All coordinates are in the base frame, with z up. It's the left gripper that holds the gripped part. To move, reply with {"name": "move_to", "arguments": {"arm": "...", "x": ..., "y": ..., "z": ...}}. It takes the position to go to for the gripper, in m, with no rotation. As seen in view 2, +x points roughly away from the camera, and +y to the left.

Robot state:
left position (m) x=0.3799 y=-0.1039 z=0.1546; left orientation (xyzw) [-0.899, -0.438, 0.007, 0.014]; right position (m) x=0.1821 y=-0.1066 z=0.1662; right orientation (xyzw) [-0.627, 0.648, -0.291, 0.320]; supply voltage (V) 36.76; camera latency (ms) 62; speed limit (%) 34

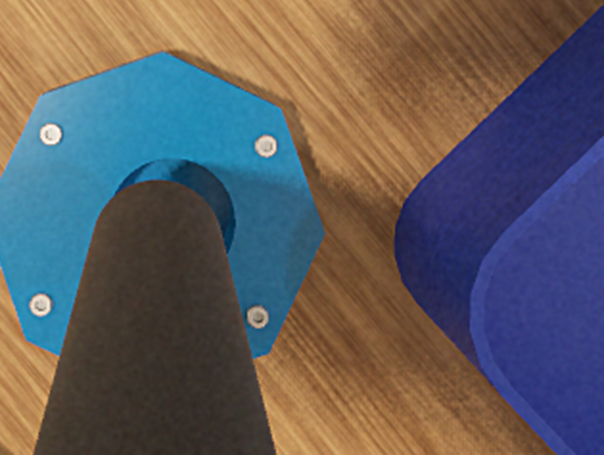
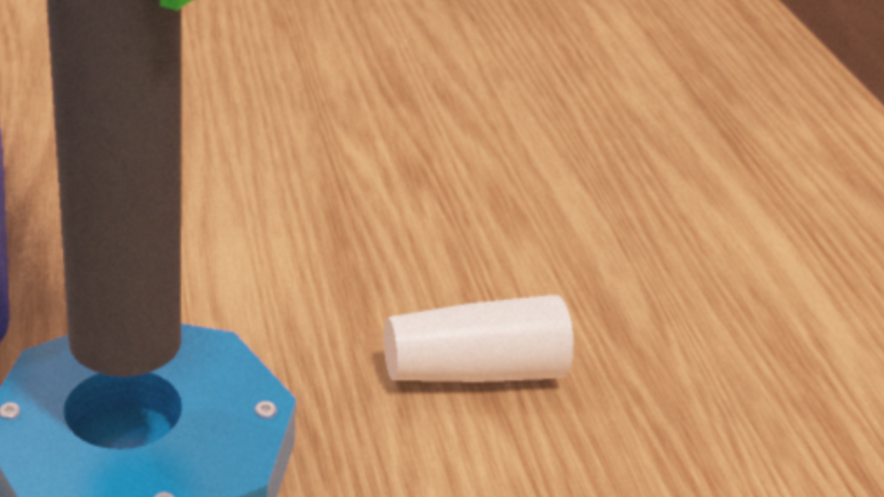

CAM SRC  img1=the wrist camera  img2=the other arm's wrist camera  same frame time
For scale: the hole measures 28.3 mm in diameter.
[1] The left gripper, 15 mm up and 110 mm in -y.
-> {"name": "move_to", "arguments": {"arm": "left", "x": 0.3799, "y": -0.2139, "z": 0.1696}}
